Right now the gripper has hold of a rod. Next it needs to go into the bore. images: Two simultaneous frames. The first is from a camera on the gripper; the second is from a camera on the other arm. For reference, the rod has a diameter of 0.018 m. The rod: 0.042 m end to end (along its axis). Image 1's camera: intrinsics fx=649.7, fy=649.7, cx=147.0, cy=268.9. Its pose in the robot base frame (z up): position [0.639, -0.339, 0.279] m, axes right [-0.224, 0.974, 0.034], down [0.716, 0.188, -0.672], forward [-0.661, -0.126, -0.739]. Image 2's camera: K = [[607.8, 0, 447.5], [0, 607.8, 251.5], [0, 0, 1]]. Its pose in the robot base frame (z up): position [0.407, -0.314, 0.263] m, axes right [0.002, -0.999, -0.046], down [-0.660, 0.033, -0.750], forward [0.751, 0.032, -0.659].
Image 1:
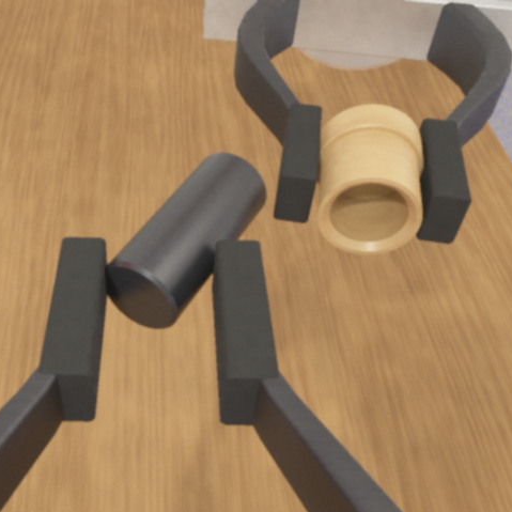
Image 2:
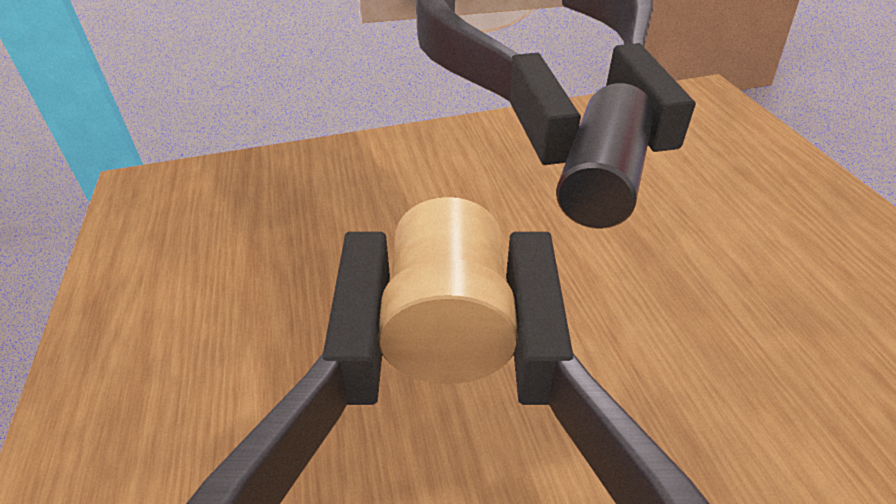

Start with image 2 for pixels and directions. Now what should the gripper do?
Tilt the rod's rear end 19° left and 6° to the near side, pivoting on its tip. Shift the rod 34 mm left and 2 mm to the far side. Then guide it straight in.
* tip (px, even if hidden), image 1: [233, 183]
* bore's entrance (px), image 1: [368, 218]
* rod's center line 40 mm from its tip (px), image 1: [142, 292]
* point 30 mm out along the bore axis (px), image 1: [370, 308]
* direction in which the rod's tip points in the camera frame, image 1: [0.53, -0.62, 0.57]
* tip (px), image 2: [594, 198]
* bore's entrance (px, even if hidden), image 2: [447, 238]
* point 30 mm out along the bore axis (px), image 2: [447, 163]
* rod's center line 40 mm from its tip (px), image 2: [618, 116]
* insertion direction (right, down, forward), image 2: [0.00, 0.69, -0.73]
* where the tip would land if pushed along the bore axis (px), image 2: [598, 211]
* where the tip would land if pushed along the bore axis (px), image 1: [235, 172]
